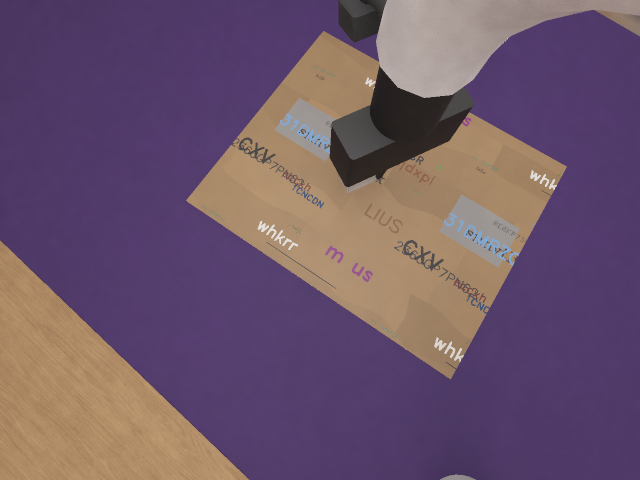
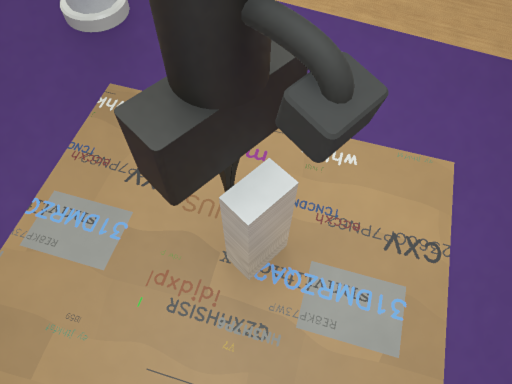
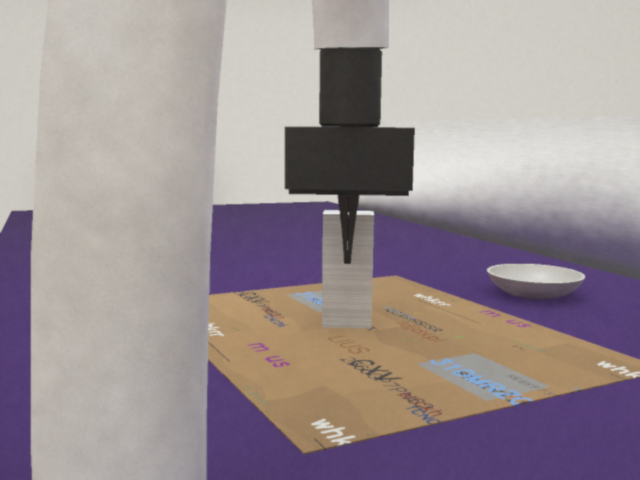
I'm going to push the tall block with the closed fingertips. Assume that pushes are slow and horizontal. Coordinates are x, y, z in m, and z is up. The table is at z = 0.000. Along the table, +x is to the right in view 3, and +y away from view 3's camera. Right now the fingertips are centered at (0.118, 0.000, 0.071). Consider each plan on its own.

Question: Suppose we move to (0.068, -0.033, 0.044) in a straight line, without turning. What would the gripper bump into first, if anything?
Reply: Nothing

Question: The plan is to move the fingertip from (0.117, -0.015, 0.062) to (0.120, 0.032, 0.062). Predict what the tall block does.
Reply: It starts to tip over.

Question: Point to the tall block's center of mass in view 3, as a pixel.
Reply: (347, 268)

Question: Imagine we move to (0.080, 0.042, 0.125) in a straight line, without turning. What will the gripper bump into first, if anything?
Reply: The tall block
